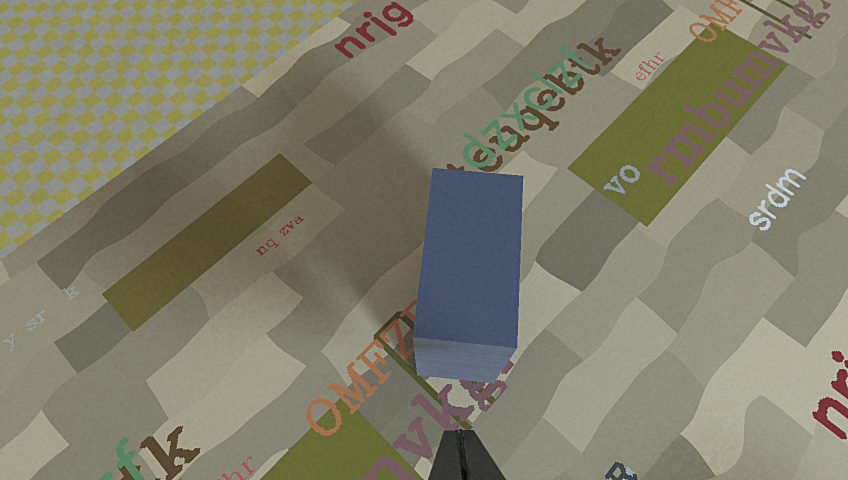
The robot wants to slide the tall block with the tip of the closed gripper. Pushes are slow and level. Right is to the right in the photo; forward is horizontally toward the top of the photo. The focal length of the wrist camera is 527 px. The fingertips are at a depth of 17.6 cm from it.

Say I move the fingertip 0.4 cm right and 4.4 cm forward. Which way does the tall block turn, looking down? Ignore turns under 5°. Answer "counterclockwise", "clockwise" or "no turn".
no turn

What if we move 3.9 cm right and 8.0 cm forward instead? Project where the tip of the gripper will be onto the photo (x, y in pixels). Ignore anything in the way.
(550, 236)

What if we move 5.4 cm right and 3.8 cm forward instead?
(605, 340)

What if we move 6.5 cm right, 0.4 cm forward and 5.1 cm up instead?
(729, 428)

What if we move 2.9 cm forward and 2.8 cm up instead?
(460, 346)

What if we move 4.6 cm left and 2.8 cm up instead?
(301, 448)

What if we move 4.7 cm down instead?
(453, 458)
